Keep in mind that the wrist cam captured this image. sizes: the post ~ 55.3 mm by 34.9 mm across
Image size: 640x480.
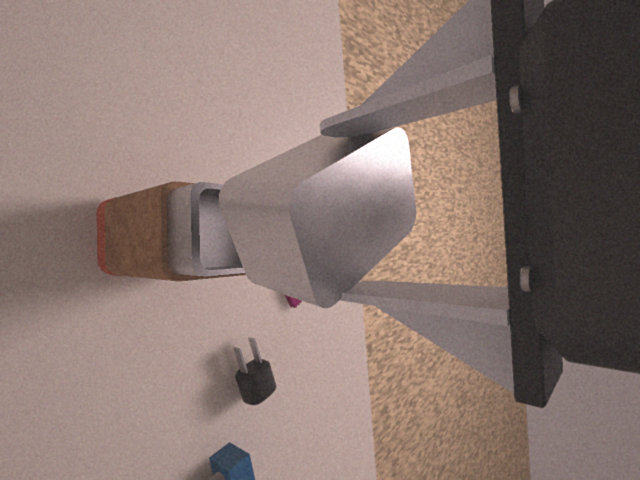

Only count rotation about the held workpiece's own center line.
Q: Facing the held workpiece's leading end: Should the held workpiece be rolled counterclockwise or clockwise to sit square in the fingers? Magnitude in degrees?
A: 23 deg counterclockwise
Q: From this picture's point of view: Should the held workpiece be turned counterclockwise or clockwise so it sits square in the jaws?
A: Clockwise
